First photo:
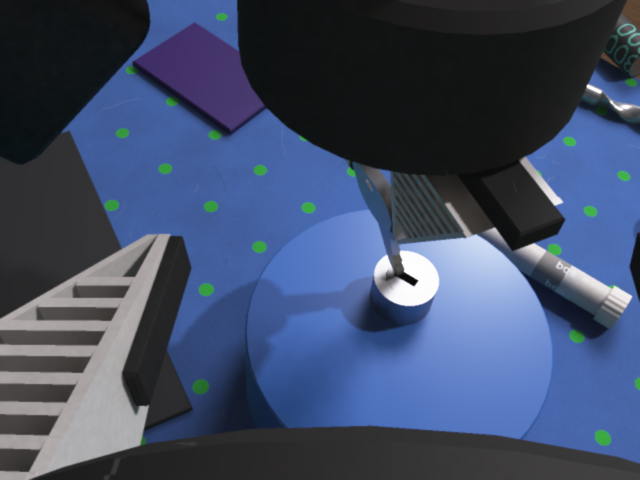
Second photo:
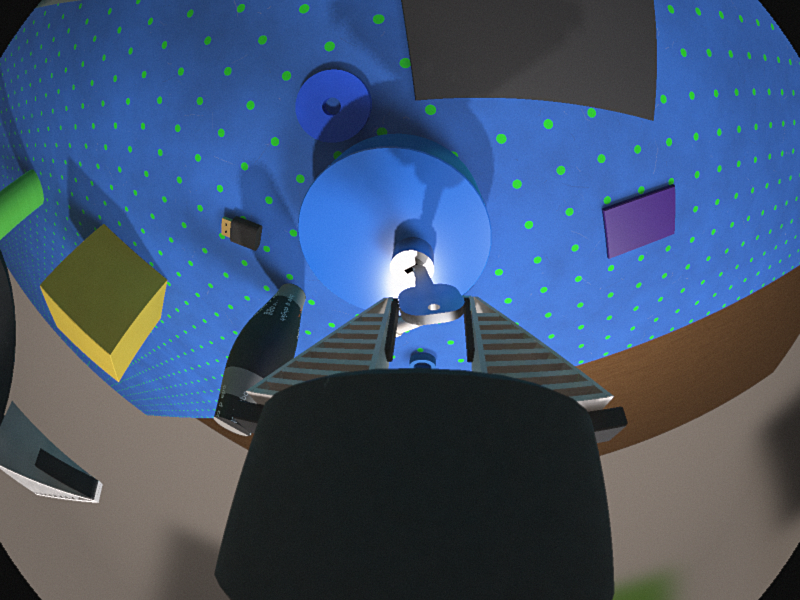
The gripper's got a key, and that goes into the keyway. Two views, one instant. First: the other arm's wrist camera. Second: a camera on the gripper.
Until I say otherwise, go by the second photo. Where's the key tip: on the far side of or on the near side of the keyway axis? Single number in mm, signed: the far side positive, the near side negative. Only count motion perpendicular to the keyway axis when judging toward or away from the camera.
-1.7

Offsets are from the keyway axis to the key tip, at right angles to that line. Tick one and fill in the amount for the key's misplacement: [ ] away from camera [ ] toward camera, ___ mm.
Toward camera, 1.7 mm

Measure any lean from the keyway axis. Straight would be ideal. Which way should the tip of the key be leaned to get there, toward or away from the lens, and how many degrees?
Toward the lens, 16°

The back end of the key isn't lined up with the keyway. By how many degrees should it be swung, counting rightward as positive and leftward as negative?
-9°

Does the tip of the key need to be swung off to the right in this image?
Yes.

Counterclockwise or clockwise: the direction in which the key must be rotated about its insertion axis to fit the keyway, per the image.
counterclockwise

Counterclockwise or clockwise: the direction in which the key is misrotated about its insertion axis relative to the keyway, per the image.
clockwise
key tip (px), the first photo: [399, 271]
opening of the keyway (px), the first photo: [406, 277]
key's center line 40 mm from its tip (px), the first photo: [375, 185]
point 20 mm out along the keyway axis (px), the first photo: [417, 241]
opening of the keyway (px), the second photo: [411, 269]
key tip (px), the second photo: [416, 267]
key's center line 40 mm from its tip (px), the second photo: [433, 309]
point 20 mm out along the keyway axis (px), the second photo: [408, 297]
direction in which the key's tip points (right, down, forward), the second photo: [-0.09, -0.46, 0.88]
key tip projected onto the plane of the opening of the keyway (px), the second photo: [417, 266]
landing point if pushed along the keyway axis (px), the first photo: [398, 273]
